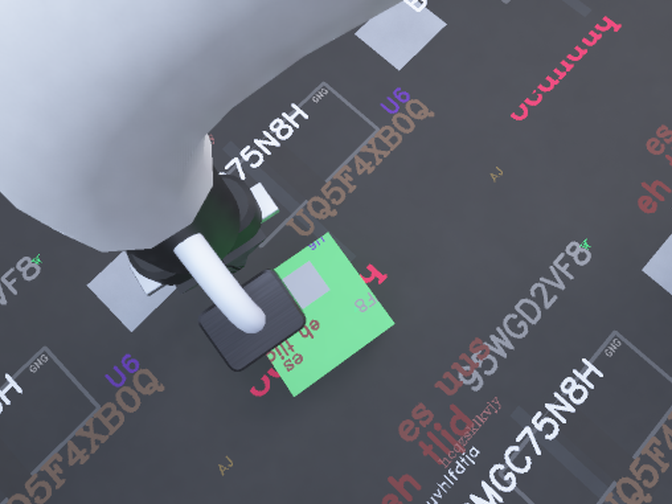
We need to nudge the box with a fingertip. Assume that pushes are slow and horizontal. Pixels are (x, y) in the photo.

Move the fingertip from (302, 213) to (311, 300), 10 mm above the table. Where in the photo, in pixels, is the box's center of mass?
(313, 314)

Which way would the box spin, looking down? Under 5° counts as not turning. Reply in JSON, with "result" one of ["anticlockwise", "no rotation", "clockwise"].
{"result": "no rotation"}
